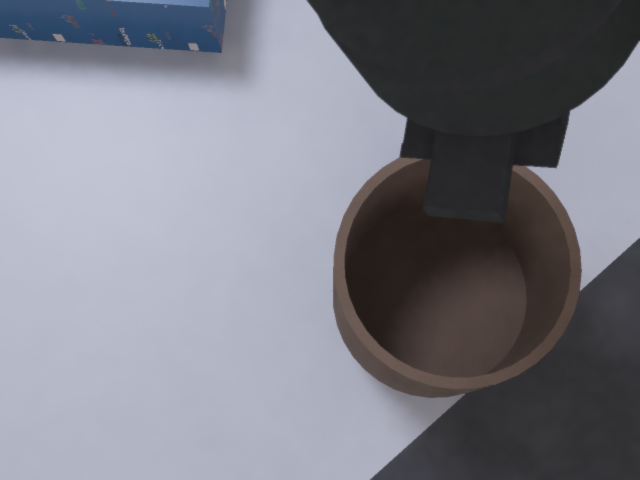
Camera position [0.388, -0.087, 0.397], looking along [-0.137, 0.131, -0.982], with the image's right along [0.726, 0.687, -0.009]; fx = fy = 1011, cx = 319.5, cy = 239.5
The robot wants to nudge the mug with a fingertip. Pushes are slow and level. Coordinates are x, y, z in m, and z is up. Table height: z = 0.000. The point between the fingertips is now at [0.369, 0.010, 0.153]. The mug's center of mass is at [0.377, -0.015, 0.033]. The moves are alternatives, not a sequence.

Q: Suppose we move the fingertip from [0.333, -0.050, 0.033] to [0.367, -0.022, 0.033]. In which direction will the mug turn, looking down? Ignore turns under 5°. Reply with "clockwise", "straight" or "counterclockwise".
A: straight

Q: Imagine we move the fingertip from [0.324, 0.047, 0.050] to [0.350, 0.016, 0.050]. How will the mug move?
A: It slides along with almost no turn.
